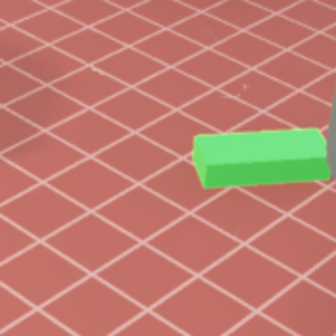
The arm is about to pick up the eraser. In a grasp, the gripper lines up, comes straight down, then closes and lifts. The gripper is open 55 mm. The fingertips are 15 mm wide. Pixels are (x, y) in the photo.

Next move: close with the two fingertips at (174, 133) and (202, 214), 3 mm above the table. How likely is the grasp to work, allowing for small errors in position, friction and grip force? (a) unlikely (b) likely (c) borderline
c
